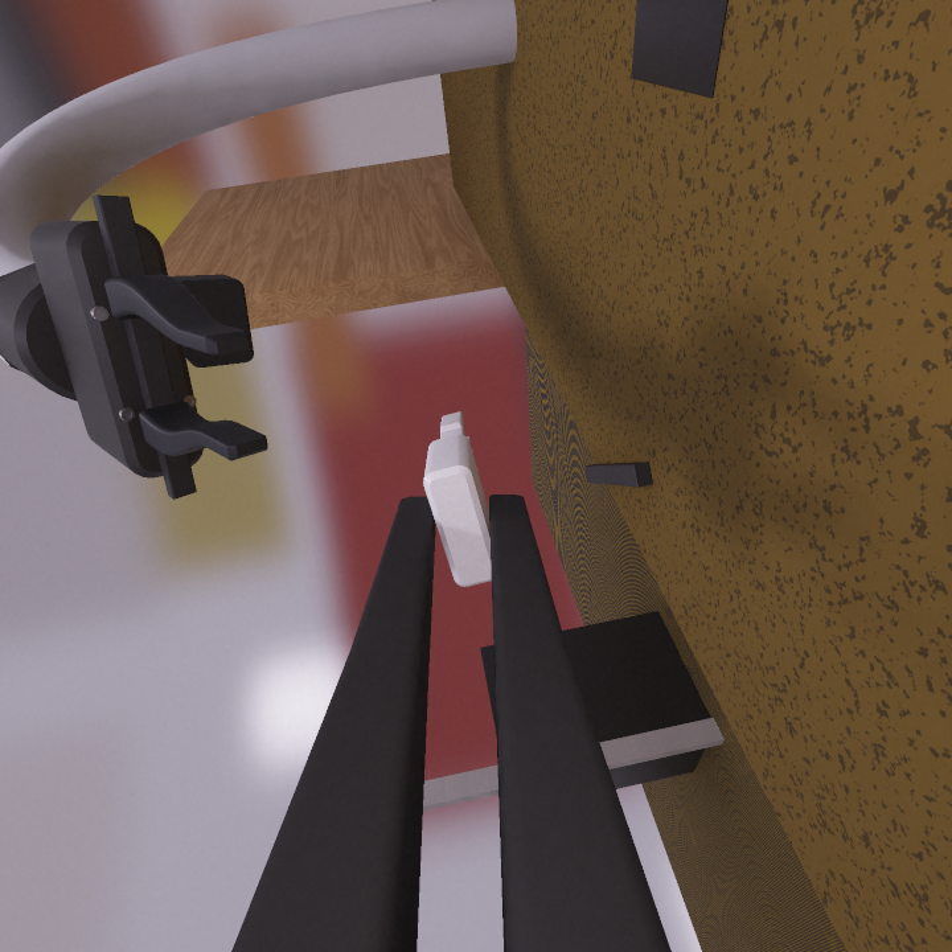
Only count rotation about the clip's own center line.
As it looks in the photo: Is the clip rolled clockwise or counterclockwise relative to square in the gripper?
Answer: counterclockwise
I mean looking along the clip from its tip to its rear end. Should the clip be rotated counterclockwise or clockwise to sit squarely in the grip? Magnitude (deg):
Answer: counterclockwise, 13°
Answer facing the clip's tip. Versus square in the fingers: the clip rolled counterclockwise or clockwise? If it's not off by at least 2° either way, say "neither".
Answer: clockwise
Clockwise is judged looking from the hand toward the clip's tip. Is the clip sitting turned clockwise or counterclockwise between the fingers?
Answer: counterclockwise
